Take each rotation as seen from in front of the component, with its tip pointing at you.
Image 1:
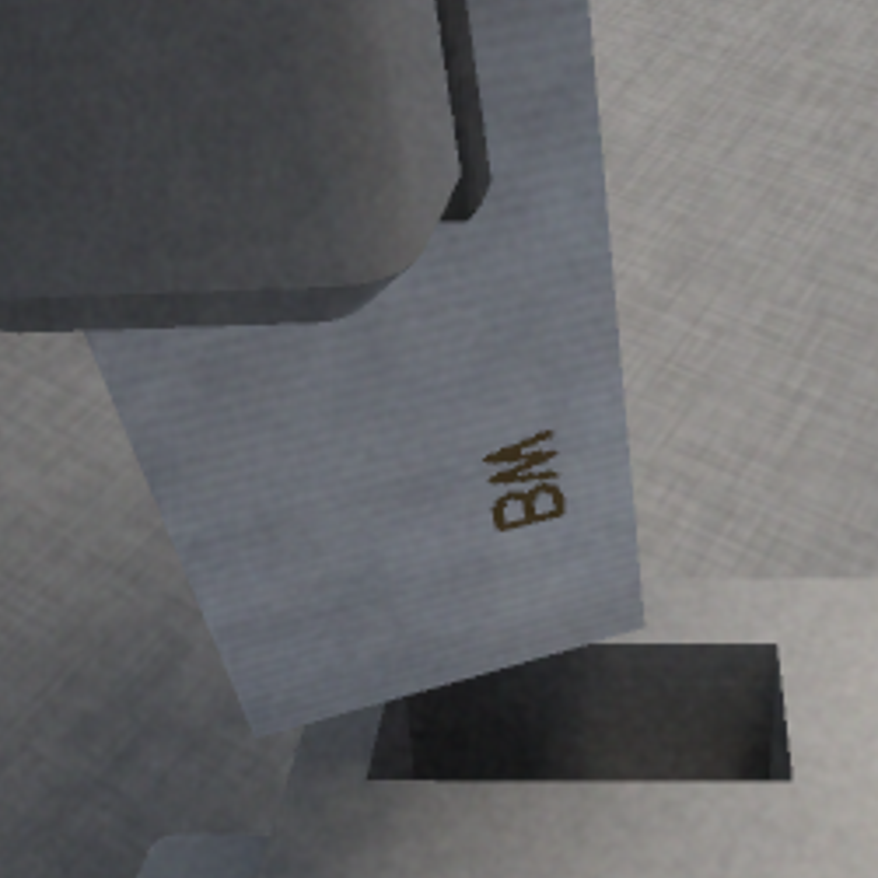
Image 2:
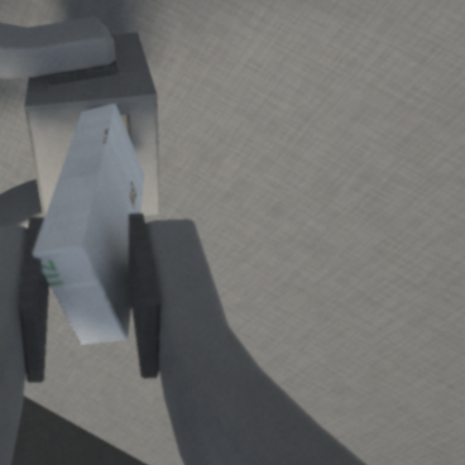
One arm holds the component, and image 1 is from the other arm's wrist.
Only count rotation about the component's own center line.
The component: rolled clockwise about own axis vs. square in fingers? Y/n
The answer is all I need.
yes
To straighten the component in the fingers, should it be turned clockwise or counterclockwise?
counterclockwise
